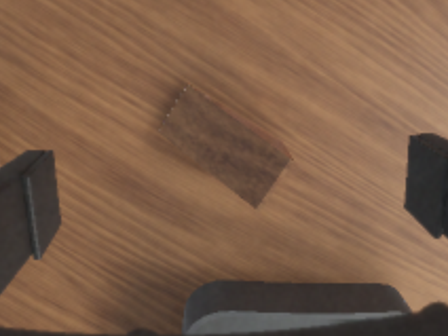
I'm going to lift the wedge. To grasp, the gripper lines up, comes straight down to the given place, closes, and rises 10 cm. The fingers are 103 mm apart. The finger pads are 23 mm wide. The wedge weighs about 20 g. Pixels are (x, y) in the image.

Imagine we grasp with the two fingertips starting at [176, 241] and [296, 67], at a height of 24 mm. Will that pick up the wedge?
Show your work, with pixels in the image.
Way in: clear.
The fingers overlap it by 8 mm from their tips.
Width at the pads: 28 mm
Once gripped, the pads press on it head-on.
Weight: about 20 g
Center of mass: [235, 150], 5 mm horizontally from the middle of where it's gripped
The pads can hold that.
Answer: Yes
